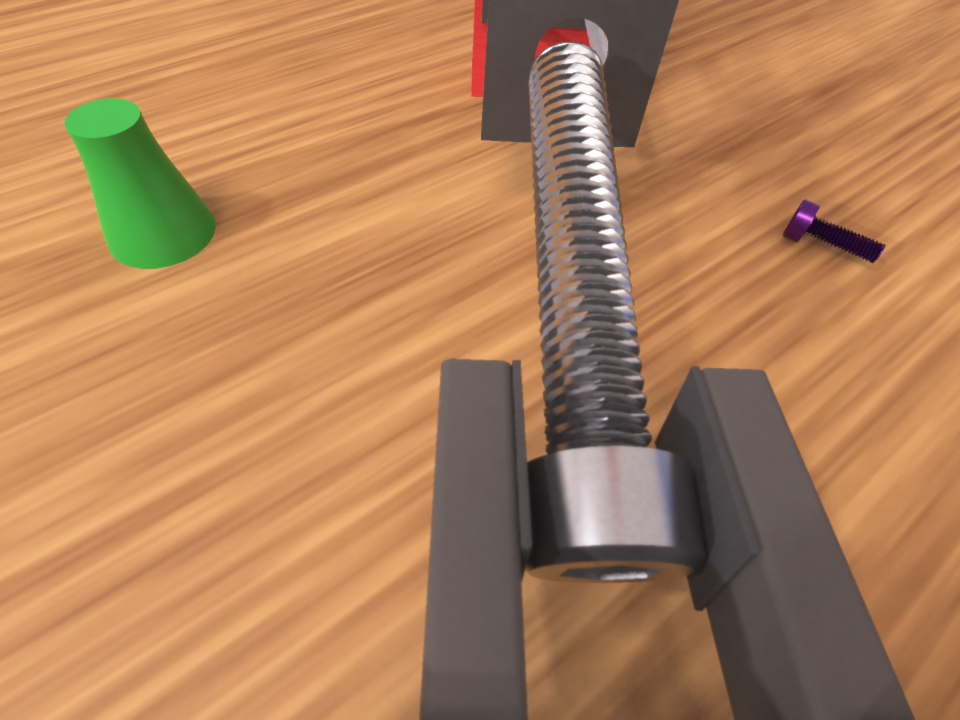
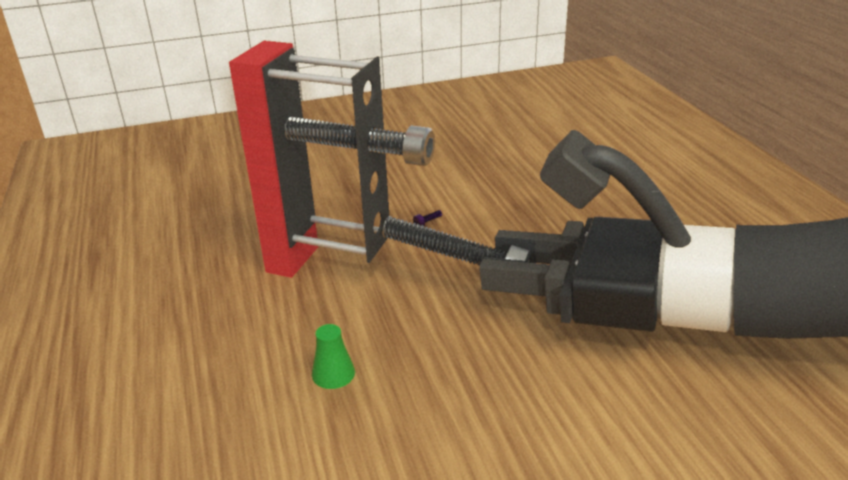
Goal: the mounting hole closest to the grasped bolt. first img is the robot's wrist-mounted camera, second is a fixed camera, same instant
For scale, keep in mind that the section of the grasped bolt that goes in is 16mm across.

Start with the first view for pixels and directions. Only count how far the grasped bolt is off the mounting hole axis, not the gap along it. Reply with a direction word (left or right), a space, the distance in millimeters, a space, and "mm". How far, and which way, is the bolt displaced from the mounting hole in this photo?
left 1.9 mm
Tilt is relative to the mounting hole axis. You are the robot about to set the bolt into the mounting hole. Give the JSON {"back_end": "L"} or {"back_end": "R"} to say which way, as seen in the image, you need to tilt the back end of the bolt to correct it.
{"back_end": "R"}
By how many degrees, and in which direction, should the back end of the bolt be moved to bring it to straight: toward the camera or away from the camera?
8°, toward the camera
